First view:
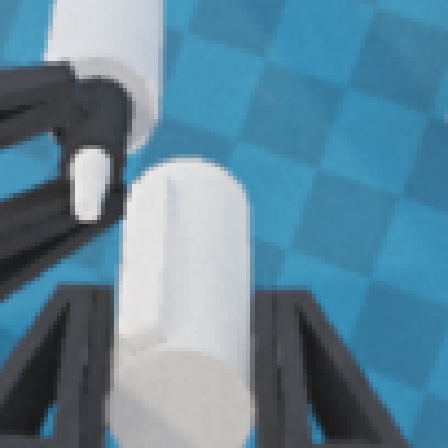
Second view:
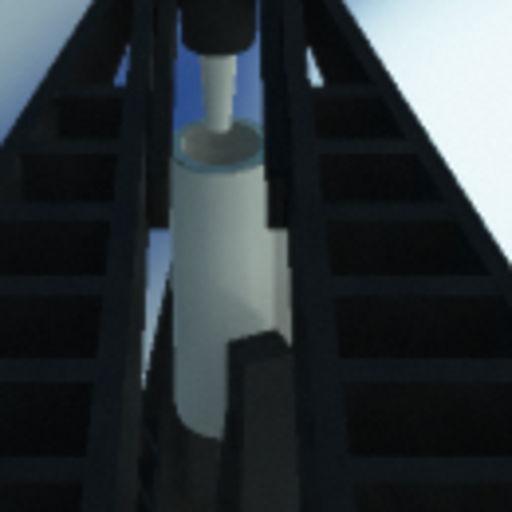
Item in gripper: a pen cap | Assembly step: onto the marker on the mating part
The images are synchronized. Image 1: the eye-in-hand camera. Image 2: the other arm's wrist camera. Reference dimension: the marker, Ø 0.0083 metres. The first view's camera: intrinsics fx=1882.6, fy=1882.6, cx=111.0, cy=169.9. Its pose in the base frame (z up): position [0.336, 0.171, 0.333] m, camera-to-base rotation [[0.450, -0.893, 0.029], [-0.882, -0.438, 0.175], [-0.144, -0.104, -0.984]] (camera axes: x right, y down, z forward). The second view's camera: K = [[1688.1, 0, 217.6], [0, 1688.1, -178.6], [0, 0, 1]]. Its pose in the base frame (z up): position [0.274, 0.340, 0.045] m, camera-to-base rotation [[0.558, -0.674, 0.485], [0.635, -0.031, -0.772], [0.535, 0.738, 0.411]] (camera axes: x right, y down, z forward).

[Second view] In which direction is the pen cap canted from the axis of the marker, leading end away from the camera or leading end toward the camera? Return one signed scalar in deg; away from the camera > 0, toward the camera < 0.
0

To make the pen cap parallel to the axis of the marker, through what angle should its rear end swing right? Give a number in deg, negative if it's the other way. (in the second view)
-1

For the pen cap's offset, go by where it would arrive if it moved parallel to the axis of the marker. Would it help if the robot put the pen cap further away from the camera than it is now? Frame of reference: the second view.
No
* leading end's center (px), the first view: [187, 213]
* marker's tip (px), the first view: [87, 209]
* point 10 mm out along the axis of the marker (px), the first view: [81, 256]
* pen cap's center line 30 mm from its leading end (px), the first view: [181, 374]
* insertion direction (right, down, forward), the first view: [0.04, -0.45, 0.89]
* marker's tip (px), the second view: [218, 126]
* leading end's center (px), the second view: [221, 142]
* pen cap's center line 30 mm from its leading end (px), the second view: [226, 363]
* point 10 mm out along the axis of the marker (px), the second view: [218, 208]
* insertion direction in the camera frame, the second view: [0.00, -0.93, -0.37]
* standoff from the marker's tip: 0.0094 m
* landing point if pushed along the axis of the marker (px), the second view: [221, 68]
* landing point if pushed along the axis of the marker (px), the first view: [188, 170]

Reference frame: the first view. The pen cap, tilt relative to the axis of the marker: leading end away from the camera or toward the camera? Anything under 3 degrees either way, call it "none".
none
